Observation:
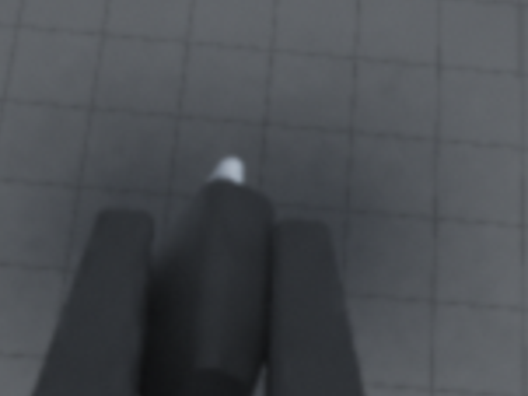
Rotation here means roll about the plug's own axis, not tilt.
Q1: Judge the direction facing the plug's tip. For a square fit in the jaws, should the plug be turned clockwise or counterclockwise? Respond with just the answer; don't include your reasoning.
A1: Clockwise

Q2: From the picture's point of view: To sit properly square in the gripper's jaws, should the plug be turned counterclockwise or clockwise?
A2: Counterclockwise

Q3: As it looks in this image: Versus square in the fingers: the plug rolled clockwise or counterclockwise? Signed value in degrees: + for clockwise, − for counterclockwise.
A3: 29
